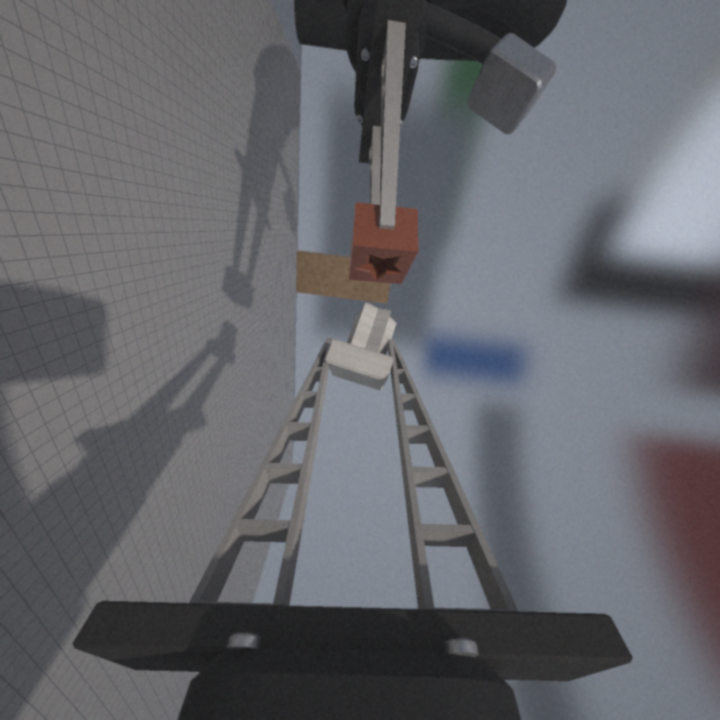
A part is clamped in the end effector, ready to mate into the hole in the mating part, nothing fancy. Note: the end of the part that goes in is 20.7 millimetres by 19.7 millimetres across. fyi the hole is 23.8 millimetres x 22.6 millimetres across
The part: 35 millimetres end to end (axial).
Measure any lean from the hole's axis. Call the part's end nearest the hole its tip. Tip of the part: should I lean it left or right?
Left.
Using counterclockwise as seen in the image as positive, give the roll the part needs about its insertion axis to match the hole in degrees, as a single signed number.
-6
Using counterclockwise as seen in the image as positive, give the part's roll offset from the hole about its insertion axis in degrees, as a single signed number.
6
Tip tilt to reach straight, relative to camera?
4° toward the camera.
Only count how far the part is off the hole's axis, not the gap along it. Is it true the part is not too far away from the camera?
Yes
